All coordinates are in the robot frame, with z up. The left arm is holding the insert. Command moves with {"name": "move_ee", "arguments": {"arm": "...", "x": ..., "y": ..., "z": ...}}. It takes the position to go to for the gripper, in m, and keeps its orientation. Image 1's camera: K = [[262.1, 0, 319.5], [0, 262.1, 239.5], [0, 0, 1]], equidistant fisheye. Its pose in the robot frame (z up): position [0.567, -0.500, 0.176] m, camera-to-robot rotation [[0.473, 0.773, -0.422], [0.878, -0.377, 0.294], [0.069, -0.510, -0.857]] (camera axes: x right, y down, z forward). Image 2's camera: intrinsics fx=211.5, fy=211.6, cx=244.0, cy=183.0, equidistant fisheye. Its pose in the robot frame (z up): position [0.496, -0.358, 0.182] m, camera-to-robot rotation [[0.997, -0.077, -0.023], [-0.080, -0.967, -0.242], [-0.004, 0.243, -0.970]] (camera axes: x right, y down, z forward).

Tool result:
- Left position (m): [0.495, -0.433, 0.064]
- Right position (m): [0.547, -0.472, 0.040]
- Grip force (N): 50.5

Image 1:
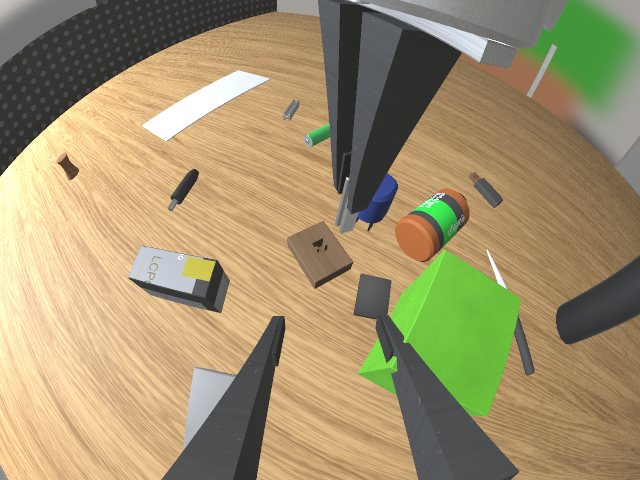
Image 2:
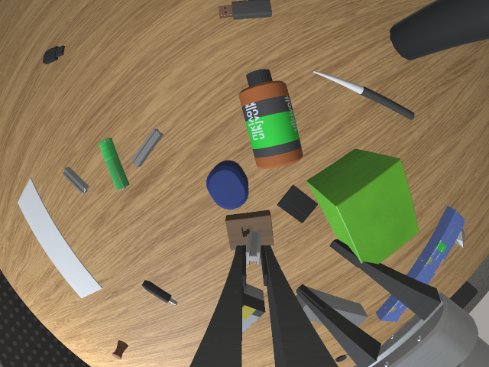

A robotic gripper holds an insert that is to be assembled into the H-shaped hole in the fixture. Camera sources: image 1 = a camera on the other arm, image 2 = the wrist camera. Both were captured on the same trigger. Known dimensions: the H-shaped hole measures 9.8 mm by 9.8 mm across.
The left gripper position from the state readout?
[0.495, -0.433, 0.064]

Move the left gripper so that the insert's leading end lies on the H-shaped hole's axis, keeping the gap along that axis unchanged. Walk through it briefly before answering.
Now at [0.495, -0.433, 0.064]
Move by [-0.007, -0.010, 0.000]
x: 0.495 - 0.007 = 0.488
y: -0.433 - 0.010 = -0.443
z: 0.064 + 0.000 = 0.064
Answer: {"name": "move_ee", "arguments": {"arm": "left", "x": 0.488, "y": -0.443, "z": 0.064}}
